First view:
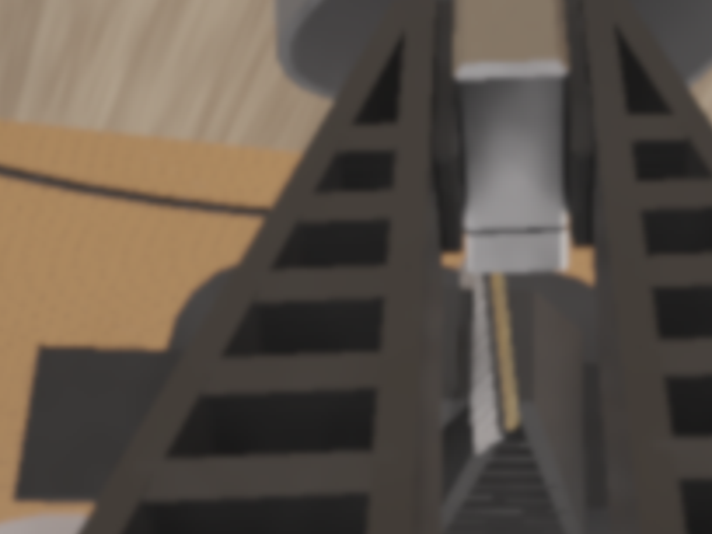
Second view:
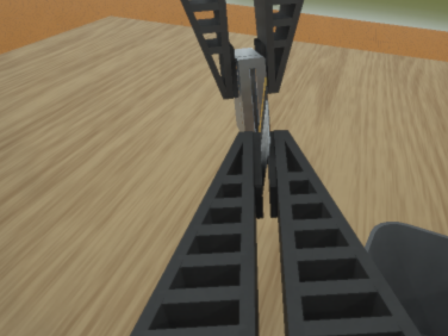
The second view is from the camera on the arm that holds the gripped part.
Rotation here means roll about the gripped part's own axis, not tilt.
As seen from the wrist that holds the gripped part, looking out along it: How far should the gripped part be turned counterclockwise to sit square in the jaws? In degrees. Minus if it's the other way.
7

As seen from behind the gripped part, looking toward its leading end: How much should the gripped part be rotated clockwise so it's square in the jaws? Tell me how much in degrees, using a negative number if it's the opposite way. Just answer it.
-7

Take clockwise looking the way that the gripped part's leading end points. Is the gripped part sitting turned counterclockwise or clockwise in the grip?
clockwise
